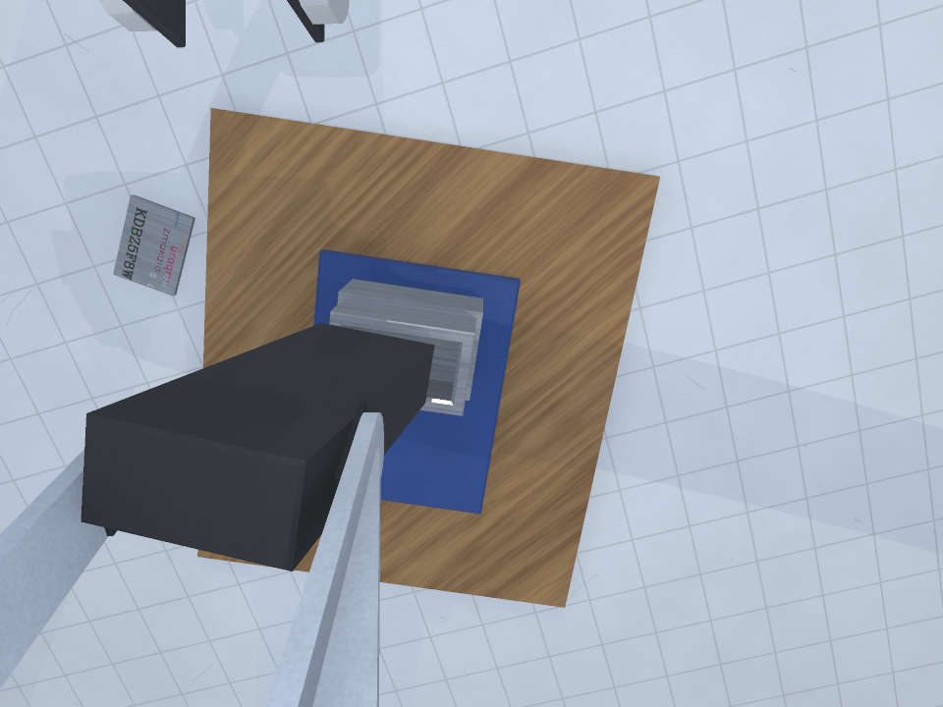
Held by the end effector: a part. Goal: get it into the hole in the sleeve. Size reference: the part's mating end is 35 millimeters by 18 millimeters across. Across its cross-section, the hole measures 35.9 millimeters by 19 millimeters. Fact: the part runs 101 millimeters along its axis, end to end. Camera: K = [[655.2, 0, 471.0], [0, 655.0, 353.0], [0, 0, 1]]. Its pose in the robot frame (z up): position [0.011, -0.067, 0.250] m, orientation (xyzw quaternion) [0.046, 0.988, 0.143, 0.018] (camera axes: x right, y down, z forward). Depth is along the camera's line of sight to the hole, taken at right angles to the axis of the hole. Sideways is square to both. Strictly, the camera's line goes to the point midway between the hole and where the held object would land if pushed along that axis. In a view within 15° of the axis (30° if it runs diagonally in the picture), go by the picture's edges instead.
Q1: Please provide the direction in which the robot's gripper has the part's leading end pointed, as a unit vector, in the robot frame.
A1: [-0.10, 0.11, -0.99]

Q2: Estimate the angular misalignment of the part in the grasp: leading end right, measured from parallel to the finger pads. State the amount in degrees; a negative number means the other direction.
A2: 7

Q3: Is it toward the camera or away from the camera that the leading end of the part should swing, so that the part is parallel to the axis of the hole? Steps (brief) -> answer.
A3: Leading end at [374, 362]
50 mm back along its center line: [312, 405]
If it were straight, that would be at [338, 427]
The difference has a component of 8.1 px toward the camera
At about 4.02 px/mm, that's 8.1 / 4.02 = 2.0 mm
Its tail end leans asin(2.0 / 50) = 2° that way, so its leading end points away from the camera
Answer: toward

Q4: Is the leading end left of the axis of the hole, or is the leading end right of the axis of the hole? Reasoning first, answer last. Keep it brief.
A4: Leading end at [374, 362], hole at [397, 365]
Gap along the axis ≈ 5.3 mm
Pushed straight in, it lands at [376, 357]
Its miss has a component of 22.3 px left
Scale that way ≈ 3.25 px/mm
Offset = 22.3 / 3.25 = 6.9 mm
Answer: left

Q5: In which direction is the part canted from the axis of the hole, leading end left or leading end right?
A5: right

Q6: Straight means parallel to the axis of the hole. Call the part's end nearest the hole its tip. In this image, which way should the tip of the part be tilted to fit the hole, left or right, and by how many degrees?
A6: Left, 8 degrees

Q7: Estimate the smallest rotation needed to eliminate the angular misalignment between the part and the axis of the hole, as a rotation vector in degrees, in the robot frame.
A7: [-6, -6, 0]

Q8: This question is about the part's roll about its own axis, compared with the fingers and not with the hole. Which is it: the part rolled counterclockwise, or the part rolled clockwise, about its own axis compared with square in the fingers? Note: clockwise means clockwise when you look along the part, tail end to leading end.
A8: clockwise
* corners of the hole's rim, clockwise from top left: [342, 327], [459, 344], [451, 402], [337, 385]
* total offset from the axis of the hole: 6.9 mm
